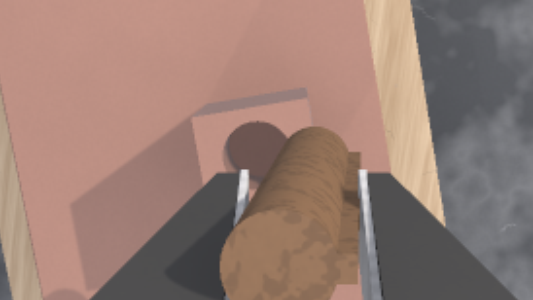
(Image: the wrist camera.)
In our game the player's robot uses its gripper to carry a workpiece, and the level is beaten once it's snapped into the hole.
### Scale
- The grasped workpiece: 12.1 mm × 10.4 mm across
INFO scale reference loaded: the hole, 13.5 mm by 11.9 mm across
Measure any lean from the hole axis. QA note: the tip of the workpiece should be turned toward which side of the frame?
Left

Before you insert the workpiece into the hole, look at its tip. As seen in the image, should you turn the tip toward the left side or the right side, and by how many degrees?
The left side, 3 degrees

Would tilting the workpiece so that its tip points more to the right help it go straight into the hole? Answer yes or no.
no

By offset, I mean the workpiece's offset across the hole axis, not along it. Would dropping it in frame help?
Yes

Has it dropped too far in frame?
No

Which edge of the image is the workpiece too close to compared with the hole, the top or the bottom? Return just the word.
top

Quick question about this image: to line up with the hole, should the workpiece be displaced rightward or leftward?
It should be displaced leftward.

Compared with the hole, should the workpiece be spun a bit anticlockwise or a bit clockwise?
anticlockwise
